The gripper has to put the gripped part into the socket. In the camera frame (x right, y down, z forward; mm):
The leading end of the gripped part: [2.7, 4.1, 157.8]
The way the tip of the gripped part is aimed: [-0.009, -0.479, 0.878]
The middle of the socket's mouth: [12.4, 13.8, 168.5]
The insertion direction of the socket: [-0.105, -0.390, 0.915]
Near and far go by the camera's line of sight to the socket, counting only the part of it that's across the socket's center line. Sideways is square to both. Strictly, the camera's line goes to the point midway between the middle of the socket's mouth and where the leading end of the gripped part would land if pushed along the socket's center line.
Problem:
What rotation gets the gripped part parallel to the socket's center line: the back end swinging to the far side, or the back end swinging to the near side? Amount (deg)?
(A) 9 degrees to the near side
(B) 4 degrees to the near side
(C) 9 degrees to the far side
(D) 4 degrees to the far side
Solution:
B
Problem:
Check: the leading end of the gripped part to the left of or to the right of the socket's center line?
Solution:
Left
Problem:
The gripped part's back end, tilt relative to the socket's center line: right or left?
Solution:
Left
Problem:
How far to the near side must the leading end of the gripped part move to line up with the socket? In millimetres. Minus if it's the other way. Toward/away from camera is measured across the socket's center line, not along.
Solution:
-16
